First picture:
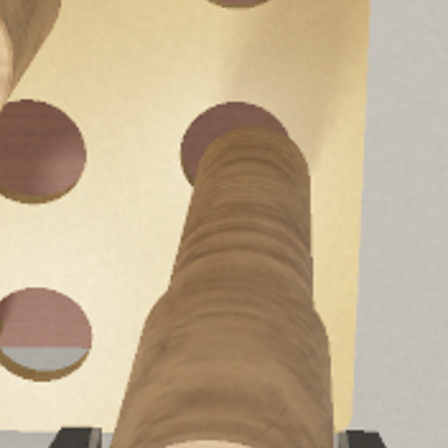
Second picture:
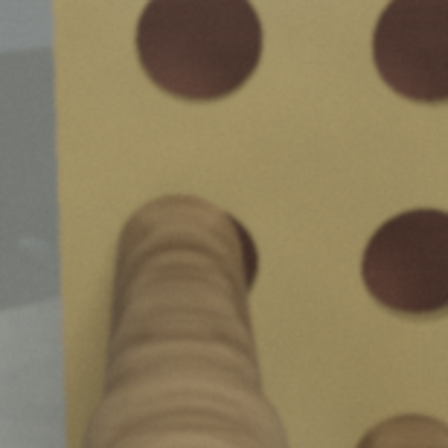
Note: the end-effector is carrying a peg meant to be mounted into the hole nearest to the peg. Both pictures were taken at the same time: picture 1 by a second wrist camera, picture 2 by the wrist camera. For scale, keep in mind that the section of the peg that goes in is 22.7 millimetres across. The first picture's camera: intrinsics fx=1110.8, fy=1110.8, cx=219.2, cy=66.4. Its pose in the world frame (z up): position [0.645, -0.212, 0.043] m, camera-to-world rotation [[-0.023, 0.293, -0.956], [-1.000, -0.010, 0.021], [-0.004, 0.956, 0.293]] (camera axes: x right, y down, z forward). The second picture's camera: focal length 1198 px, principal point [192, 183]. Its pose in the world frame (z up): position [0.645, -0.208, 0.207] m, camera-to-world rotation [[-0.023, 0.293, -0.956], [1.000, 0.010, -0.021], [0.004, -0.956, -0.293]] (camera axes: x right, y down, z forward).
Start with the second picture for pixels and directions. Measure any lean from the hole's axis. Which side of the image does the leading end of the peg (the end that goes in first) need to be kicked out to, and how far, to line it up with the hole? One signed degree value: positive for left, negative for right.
-3°
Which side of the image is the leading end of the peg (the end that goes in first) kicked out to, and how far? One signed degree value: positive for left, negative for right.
3°
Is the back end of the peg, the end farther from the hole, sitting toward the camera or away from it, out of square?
Away from it
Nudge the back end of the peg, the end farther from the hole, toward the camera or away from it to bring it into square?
Toward the camera
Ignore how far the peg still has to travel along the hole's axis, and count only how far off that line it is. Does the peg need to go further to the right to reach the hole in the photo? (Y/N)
Y
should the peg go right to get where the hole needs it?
yes
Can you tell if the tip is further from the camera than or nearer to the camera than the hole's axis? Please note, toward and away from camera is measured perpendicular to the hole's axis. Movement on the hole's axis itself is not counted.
nearer
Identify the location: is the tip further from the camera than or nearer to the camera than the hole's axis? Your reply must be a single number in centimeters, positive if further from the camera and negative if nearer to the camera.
-0.34
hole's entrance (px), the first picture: [236, 155]
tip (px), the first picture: [253, 179]
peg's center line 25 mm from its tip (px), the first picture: [248, 229]
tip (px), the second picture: [178, 252]
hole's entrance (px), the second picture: [197, 263]
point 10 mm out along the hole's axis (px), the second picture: [196, 283]
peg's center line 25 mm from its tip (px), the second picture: [180, 310]
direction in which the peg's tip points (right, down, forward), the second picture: [-0.02, -0.33, 0.94]
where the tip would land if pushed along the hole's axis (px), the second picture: [179, 245]
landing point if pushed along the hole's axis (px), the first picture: [253, 172]
